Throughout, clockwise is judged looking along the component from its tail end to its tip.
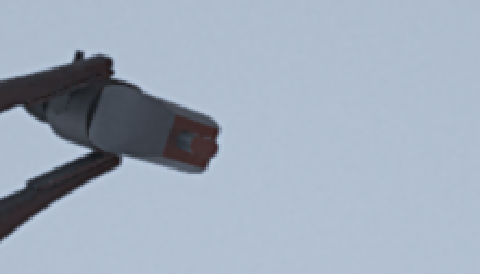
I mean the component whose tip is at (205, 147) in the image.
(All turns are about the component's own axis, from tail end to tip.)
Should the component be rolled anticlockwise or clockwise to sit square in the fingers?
Clockwise
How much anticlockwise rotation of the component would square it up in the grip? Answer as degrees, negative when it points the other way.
-31
